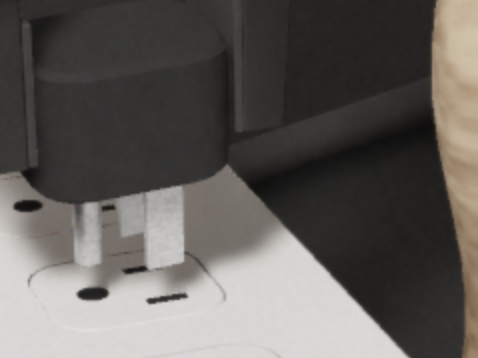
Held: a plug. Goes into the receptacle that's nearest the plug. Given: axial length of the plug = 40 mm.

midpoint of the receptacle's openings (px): [126, 288]
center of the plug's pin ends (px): [122, 255]
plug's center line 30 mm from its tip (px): [116, 91]
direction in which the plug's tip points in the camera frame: [0.03, 0.89, 0.45]
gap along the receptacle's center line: 7.5 mm
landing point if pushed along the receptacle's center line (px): [123, 295]
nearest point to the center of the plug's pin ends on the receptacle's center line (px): [124, 247]
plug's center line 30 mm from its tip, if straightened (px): [115, 87]

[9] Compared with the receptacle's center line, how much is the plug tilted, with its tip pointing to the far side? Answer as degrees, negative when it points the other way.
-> 3

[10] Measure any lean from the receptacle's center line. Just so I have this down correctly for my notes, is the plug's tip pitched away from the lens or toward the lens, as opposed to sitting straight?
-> Away

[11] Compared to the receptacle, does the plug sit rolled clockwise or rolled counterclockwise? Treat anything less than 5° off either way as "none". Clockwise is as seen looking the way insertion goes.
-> none
